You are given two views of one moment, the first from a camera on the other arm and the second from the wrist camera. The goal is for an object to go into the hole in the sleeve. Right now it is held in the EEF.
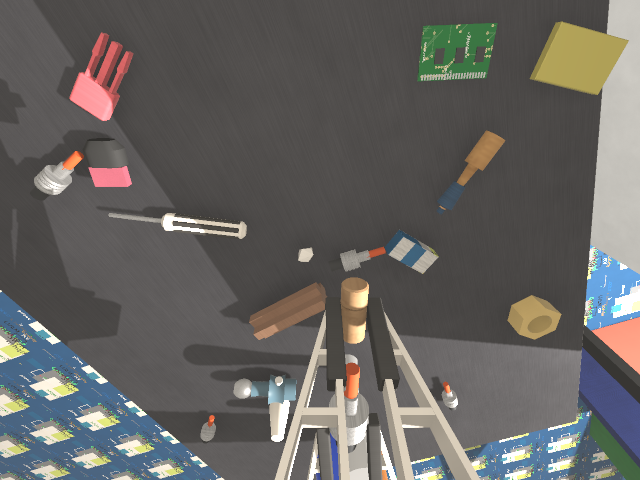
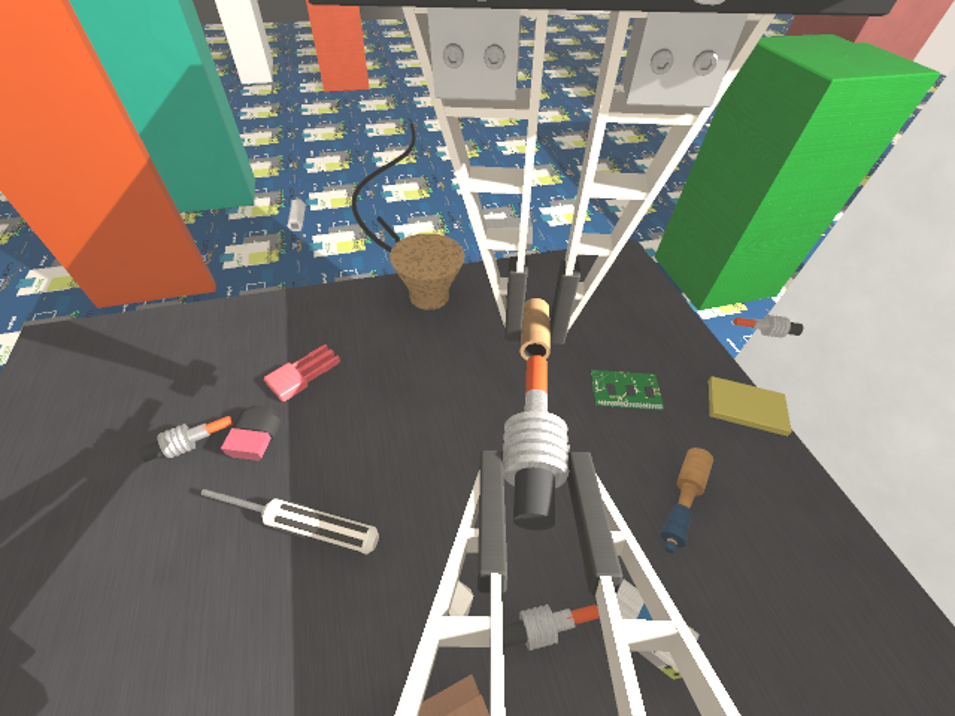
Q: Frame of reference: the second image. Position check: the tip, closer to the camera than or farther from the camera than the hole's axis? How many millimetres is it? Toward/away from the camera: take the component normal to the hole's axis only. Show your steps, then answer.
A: The second image: tip at (536, 361), hole at (535, 351)
The first image: tip at (352, 368), hole at (351, 334)
Let g be the gap along the axis, d the offset away from the second image's camera, and s the offset to the right in the second image
s ≈ 0.5 mm
In the second image it looks 3.2 mm out along the axis: 0.69 g + 0.73 d = 3.2
In the first image it looks 13.0 mm out along the axis: 0.75 g - 0.66 d - 0.04 s = 13.0
Solving: g = 11.6 mm, d = -6.6 mm
So: 6.6 mm closer
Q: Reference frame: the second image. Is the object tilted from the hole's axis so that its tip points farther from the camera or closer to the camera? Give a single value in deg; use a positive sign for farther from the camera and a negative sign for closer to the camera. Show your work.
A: If it were straight, the object would be seen about 45° from end-on
It's seen about 49° from end-on
Its back end leans 49 - 45 = 4° farther from the camera, so its tip points closer to the camera
So: -4
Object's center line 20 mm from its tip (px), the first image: (349, 400)
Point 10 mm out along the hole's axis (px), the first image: (350, 353)
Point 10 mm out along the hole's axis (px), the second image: (534, 372)
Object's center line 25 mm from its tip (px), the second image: (535, 429)
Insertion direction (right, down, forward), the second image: [0.10, -0.70, 0.71]
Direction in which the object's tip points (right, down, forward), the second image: [0.10, -0.75, 0.66]
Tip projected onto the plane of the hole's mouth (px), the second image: (536, 337)
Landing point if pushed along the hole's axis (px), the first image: (353, 346)
